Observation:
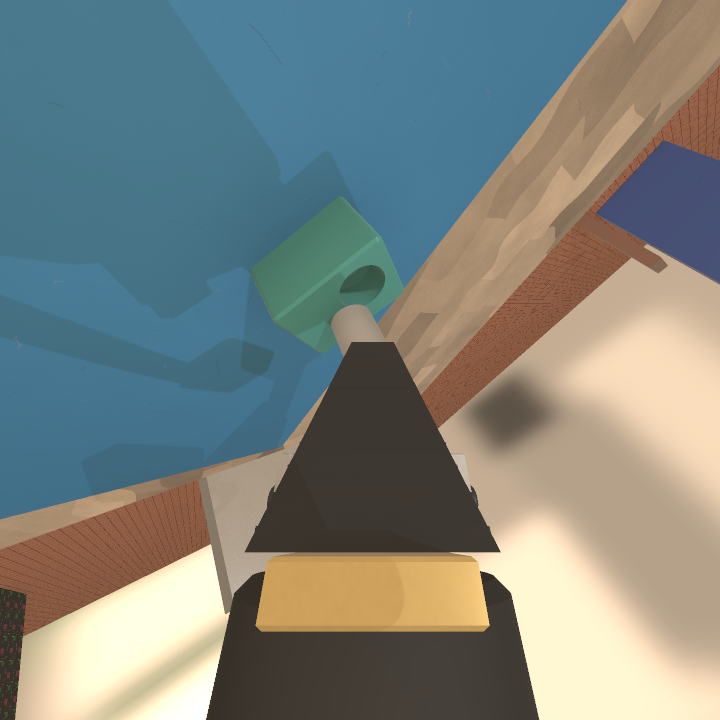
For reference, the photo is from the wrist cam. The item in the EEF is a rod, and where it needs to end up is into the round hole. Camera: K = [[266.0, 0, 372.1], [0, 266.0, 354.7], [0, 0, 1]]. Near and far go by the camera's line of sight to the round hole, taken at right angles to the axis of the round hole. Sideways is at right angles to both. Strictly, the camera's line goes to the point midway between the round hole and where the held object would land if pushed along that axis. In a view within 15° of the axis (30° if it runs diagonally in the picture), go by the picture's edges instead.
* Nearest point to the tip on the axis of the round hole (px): [366, 292]
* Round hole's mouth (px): [362, 288]
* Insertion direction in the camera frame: [-0.49, -0.74, 0.46]
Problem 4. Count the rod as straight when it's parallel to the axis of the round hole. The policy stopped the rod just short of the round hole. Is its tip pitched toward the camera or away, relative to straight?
Its tip is pitched away from the camera.
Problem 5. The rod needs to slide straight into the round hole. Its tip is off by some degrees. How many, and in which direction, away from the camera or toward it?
6 degrees, away from the camera.
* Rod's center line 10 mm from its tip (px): [356, 332]
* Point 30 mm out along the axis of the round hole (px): [397, 333]
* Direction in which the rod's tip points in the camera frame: [-0.37, -0.75, 0.55]
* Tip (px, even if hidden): [350, 318]
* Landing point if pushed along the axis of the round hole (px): [347, 313]
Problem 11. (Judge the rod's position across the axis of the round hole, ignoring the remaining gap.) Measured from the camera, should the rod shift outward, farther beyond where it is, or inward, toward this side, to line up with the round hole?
Inward
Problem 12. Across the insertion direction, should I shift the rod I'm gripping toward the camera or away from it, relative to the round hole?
I should shift it toward the camera.
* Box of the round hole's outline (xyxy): [339, 265, 385, 308]
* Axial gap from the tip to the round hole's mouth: 0.0030 m
